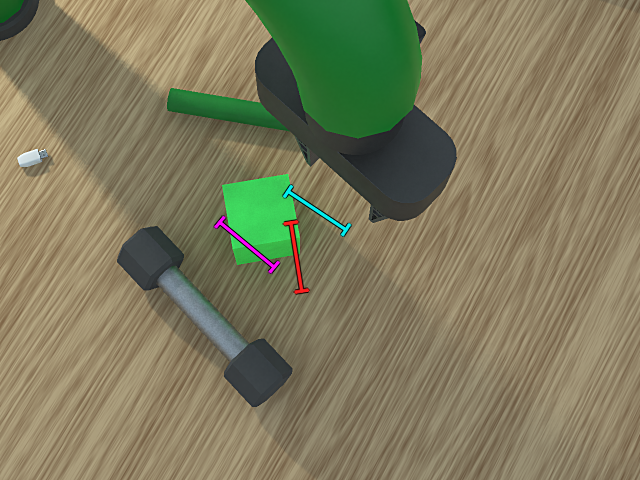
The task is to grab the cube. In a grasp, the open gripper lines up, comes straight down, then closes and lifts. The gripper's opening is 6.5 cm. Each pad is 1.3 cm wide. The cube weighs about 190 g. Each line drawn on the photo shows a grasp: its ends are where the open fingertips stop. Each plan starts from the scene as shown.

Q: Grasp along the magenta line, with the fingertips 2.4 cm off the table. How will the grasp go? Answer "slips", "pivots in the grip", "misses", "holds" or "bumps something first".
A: slips

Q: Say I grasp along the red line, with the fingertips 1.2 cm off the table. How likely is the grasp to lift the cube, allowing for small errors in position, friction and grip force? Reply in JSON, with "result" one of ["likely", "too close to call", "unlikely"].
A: {"result": "unlikely"}
